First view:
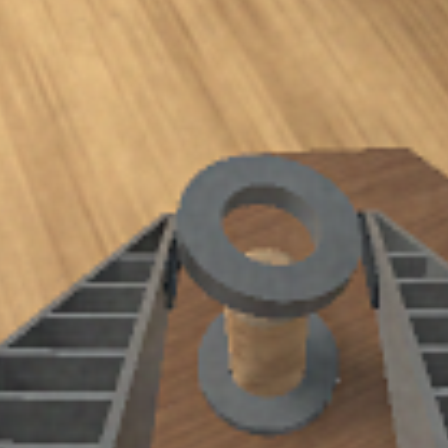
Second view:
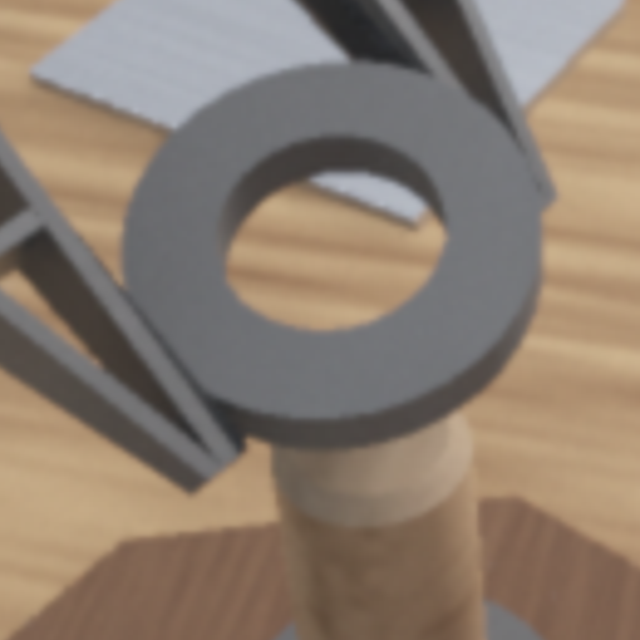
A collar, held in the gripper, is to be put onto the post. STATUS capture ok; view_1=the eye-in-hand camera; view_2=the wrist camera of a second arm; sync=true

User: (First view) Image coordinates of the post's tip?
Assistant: (266, 283)
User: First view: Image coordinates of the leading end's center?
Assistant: (265, 243)
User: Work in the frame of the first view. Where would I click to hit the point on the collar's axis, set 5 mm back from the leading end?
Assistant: (271, 224)
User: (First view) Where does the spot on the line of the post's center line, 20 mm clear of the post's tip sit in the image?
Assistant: (264, 230)
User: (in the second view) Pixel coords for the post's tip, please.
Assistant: (369, 434)
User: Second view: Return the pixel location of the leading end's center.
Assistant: (337, 266)
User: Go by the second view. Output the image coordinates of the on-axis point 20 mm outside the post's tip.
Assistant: (348, 253)
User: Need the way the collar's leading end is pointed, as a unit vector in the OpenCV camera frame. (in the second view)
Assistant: [0.06, 0.60, 0.79]
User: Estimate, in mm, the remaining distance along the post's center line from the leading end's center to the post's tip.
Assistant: 18 mm
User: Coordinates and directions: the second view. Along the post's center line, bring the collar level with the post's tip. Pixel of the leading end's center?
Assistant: (356, 427)
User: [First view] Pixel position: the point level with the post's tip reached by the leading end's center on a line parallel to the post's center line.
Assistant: (266, 289)
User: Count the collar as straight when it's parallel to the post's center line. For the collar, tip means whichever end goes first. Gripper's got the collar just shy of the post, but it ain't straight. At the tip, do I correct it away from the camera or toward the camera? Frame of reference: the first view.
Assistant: Away
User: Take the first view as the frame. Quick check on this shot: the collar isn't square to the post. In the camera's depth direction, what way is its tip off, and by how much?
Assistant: Toward the camera, 10.2°
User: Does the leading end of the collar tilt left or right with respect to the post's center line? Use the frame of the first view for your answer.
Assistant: Left
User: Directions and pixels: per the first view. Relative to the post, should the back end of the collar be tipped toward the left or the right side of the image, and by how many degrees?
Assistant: Toward the left side, 12.1 degrees
